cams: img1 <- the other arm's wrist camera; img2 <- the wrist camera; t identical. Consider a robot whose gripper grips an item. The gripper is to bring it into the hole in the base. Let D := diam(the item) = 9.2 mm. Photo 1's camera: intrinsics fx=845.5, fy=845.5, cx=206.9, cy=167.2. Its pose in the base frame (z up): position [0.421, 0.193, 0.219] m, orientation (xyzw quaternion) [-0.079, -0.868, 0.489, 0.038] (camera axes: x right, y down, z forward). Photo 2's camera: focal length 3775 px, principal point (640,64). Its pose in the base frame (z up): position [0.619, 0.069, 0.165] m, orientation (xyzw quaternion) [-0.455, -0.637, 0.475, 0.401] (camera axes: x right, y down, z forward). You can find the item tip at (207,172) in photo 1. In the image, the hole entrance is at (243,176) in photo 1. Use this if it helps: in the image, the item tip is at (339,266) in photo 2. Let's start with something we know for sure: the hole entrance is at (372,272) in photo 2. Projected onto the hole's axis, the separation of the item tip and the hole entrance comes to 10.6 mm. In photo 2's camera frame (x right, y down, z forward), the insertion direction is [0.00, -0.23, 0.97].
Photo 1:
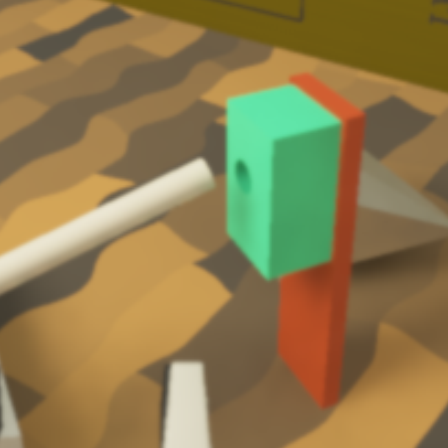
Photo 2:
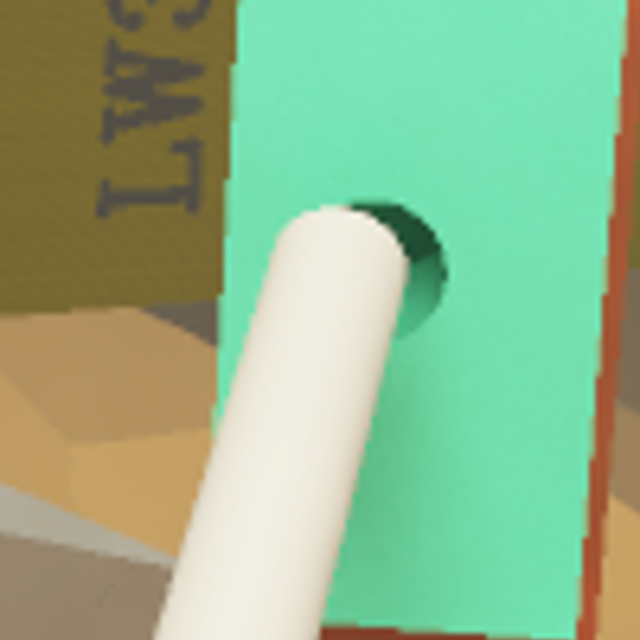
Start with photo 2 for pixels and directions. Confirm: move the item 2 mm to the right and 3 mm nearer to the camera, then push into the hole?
No. That move goes the wrong way. Swing the item's rear end 17° nearer to the camera, pivoting on its tip. Move the item 2 mm to the right and 3 mm further from the camera. Then guide it straight in.
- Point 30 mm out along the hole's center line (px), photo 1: (147,202)
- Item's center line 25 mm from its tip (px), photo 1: (129,211)
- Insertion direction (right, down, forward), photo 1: [0.90, -0.23, 0.36]
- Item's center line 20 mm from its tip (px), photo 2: (292,436)
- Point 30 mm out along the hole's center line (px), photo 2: (339,406)
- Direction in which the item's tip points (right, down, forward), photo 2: [0.08, -0.49, 0.87]
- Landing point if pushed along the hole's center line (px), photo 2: (351,223)
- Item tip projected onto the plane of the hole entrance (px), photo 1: (240,164)
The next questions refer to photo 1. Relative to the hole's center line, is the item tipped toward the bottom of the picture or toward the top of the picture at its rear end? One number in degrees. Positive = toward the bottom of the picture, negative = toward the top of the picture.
+12
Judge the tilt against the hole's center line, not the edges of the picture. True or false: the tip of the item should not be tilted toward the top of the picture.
True
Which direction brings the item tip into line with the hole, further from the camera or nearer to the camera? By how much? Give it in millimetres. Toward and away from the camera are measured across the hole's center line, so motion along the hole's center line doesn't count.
1 mm further
